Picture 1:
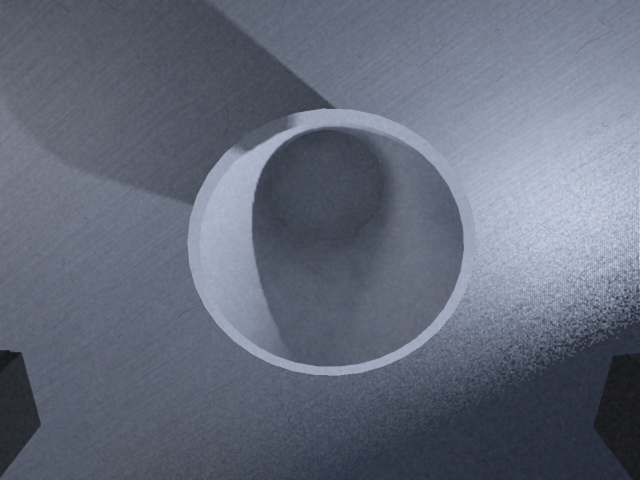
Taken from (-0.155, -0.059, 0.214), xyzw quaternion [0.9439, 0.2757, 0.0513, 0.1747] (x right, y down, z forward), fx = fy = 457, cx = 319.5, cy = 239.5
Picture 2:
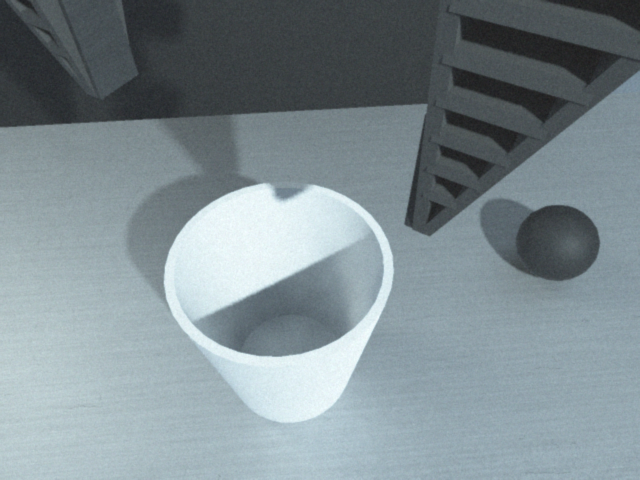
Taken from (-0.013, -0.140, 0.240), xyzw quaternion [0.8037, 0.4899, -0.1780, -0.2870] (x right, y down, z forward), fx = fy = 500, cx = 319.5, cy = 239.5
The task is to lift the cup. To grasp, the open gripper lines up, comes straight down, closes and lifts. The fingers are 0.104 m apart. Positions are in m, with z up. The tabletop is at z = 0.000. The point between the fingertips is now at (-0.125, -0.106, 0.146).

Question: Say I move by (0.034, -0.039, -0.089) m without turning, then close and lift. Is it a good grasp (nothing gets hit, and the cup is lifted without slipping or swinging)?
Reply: No.

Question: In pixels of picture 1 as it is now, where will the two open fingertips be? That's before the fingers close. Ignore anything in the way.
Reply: (210, 346) and (466, 347)
